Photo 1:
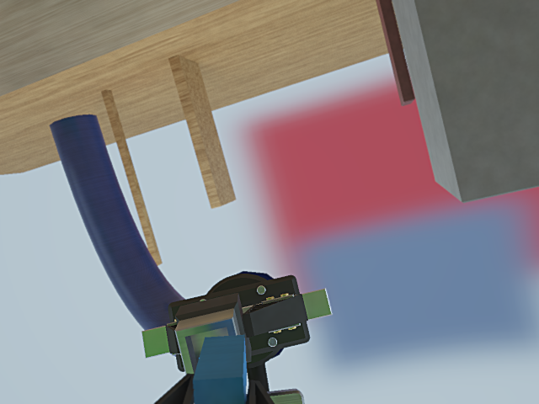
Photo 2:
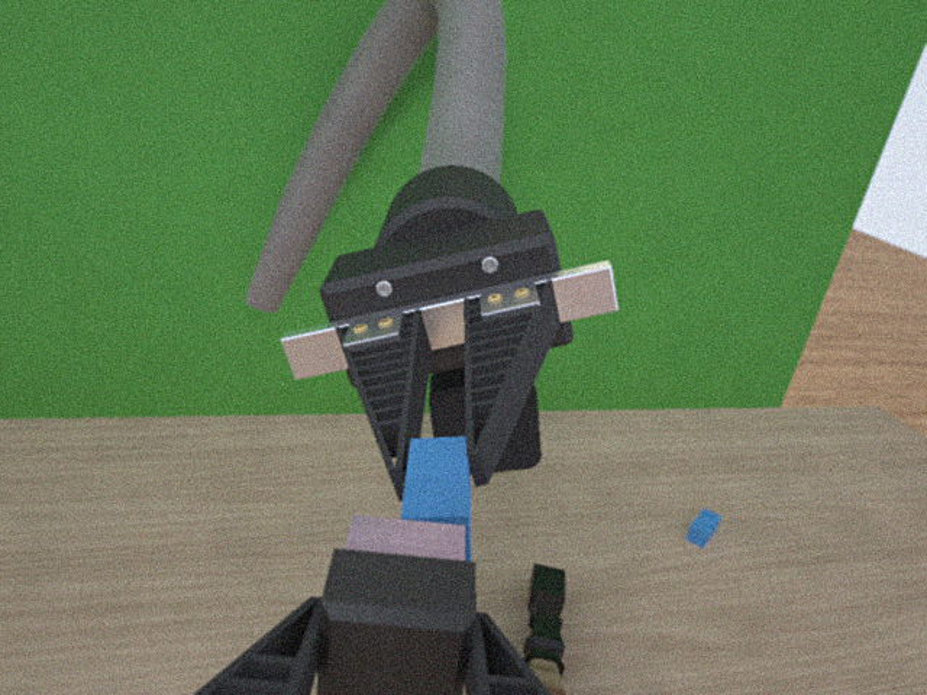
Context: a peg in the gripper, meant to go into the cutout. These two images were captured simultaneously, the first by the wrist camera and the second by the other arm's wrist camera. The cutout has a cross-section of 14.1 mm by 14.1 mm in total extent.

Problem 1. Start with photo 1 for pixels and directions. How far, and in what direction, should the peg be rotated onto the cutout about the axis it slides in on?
10 degrees counterclockwise

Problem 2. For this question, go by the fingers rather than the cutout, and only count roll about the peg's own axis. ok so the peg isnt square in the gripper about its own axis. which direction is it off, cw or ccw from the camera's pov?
ccw

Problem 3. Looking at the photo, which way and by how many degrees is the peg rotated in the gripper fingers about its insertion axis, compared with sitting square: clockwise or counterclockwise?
counterclockwise, 11°

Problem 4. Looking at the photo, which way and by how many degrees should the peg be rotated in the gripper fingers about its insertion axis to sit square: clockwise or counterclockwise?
clockwise, 11°

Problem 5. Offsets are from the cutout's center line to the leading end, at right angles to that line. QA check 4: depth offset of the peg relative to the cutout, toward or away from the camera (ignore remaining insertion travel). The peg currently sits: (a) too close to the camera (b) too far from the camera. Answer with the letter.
a

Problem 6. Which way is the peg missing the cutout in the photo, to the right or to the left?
It's missing it to the right.

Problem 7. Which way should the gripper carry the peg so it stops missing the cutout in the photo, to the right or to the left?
It should carry it to the left.
